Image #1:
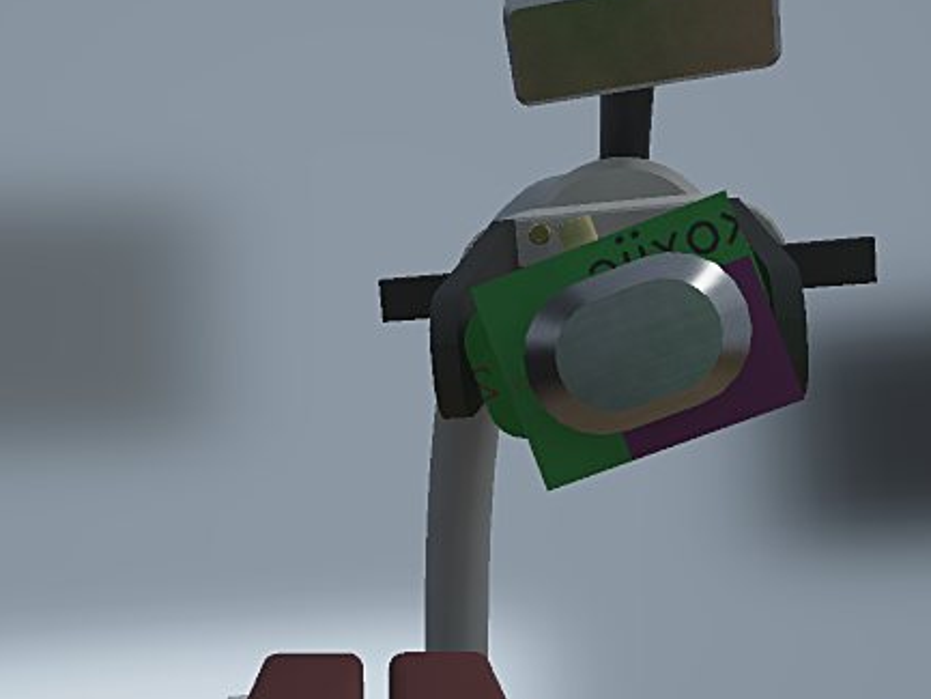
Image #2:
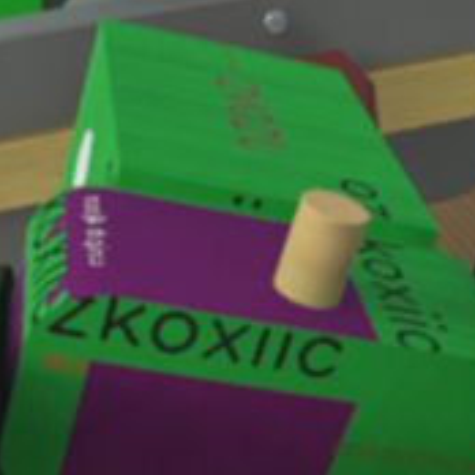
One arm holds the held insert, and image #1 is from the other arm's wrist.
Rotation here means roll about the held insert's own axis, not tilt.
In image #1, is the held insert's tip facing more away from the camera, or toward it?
toward
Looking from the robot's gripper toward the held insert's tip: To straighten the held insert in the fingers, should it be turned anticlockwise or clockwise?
anticlockwise
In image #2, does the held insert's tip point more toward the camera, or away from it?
away
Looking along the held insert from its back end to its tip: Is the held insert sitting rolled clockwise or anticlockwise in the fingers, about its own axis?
clockwise
